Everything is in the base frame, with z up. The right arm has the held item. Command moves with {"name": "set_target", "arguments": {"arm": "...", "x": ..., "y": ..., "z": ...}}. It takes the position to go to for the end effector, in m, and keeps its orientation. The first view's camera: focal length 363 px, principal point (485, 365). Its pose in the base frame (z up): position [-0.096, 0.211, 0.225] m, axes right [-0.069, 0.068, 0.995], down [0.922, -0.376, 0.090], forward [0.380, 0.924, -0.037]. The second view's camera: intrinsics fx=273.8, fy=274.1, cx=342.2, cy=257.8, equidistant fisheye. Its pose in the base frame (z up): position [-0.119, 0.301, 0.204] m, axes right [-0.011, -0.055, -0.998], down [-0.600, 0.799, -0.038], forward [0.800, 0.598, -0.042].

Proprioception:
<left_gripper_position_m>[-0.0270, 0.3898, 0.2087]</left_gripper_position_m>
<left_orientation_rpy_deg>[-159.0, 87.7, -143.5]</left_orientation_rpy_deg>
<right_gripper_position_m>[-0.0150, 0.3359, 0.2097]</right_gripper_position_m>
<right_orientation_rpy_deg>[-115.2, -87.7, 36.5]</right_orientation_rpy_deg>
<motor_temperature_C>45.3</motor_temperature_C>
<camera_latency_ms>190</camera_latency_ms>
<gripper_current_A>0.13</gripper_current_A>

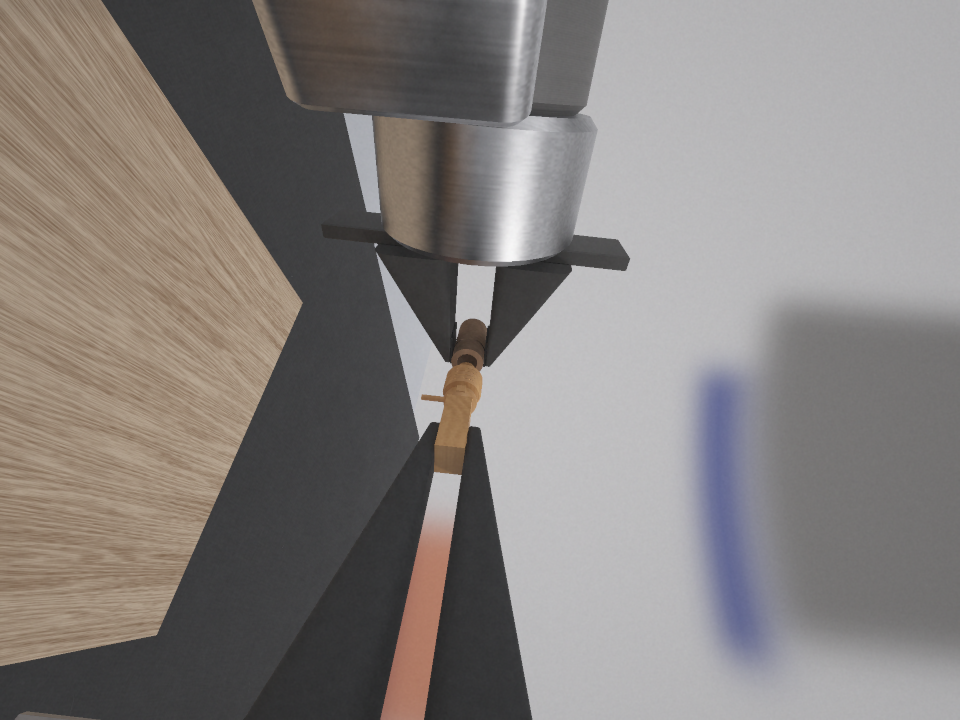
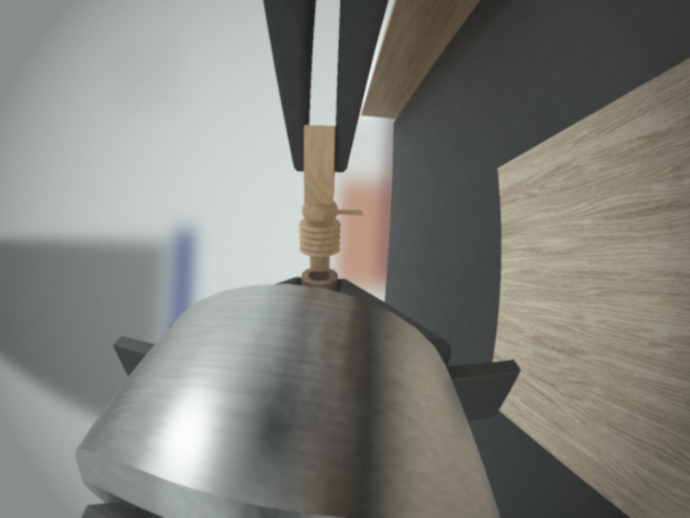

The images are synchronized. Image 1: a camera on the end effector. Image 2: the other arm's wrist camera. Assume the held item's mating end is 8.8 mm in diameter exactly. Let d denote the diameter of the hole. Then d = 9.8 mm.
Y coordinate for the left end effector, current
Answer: 0.3898 m
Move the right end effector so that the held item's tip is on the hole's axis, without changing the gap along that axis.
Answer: {"name": "set_target", "arguments": {"arm": "right", "x": -0.0169, "y": 0.3355, "z": 0.2097}}
